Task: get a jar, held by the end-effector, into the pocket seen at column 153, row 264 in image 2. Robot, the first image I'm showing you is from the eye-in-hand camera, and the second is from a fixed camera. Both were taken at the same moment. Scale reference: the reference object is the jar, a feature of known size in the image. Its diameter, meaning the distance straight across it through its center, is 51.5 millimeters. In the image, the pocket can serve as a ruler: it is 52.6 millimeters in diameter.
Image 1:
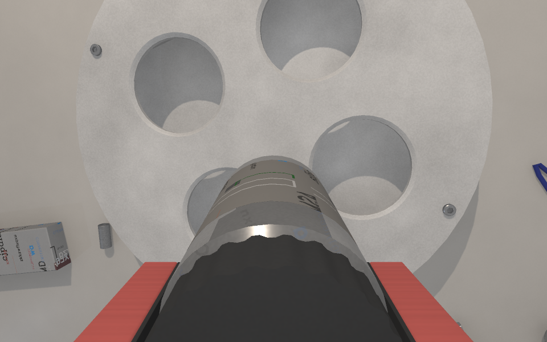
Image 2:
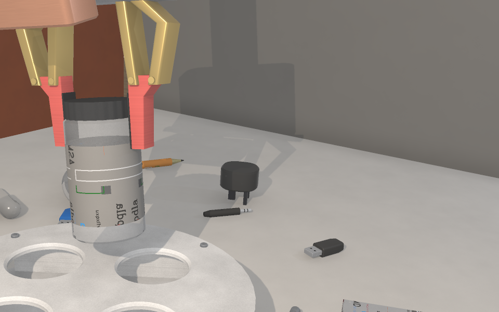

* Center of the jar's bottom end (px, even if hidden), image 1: [273, 207]
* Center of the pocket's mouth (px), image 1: [228, 215]
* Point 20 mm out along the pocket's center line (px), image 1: [218, 226]
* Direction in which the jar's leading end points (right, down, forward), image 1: [0.00, -0.22, 0.97]
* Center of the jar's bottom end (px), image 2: [109, 233]
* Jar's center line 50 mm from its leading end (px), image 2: [104, 165]
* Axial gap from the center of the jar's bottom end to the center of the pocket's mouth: 24 mm
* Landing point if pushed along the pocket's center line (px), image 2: [109, 263]
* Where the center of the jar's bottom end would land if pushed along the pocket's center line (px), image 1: [279, 196]
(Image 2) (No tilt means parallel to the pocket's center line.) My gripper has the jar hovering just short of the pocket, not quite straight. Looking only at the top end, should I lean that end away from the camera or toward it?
Toward the camera.
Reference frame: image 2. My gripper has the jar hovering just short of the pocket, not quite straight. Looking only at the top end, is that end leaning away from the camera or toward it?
Away from the camera.
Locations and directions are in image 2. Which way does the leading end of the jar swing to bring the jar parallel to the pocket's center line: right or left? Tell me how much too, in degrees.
Left, 4 deg
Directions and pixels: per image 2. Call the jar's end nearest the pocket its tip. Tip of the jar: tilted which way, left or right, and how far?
4° to the right
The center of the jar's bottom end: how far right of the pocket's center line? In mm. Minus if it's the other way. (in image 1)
29
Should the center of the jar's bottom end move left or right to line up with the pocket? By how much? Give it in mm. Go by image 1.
Left, 29 mm
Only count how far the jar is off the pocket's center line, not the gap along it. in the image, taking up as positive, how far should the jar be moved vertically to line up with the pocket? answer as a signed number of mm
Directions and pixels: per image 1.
-13 mm
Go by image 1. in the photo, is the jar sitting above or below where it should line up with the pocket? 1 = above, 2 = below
1
